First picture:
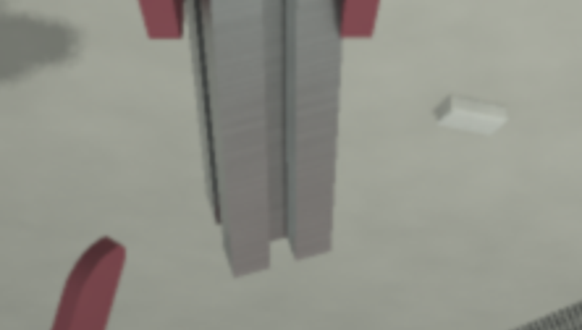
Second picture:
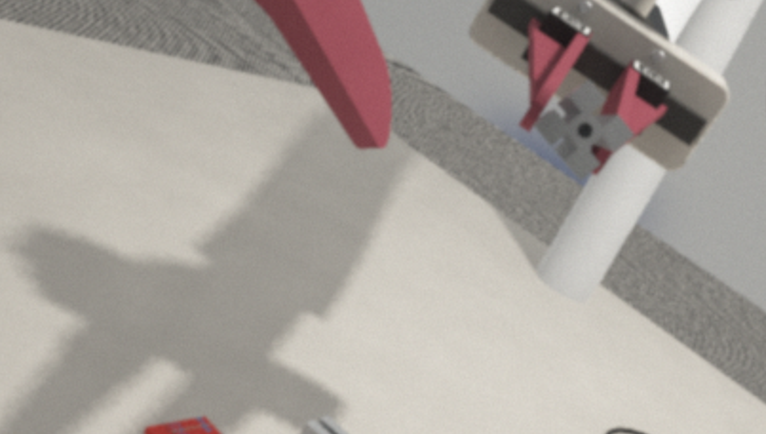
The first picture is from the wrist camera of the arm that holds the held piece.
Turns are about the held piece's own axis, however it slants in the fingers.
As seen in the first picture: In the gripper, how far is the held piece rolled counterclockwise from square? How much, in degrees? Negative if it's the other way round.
17

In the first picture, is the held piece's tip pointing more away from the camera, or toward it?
Away

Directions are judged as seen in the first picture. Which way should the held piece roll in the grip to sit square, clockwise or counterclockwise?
Clockwise
